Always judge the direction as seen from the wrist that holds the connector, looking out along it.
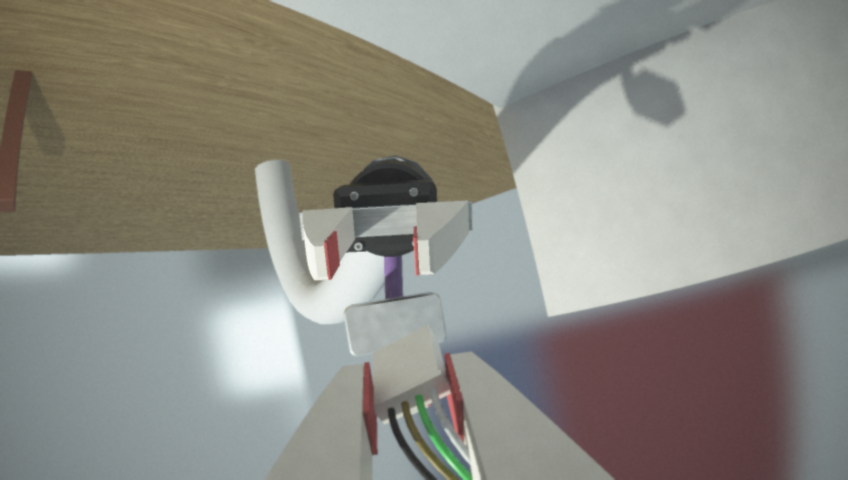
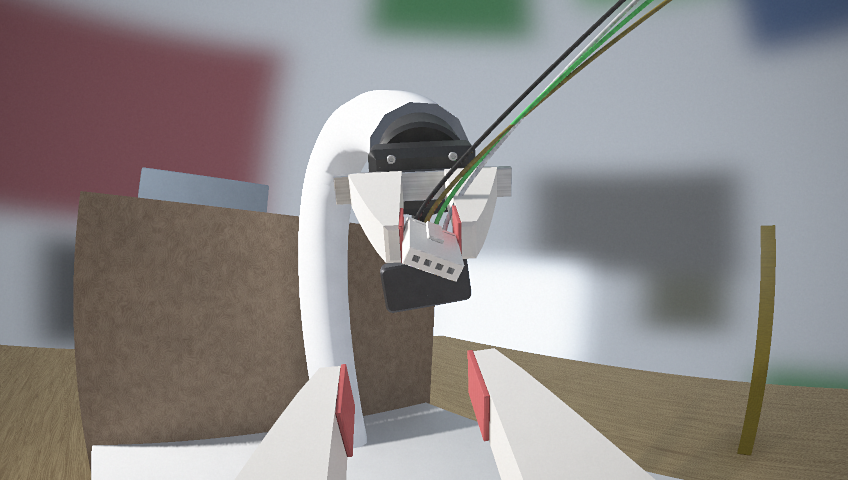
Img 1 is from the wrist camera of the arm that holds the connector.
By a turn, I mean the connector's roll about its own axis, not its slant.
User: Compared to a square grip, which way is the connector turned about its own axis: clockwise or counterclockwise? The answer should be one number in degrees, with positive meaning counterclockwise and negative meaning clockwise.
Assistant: 24.5
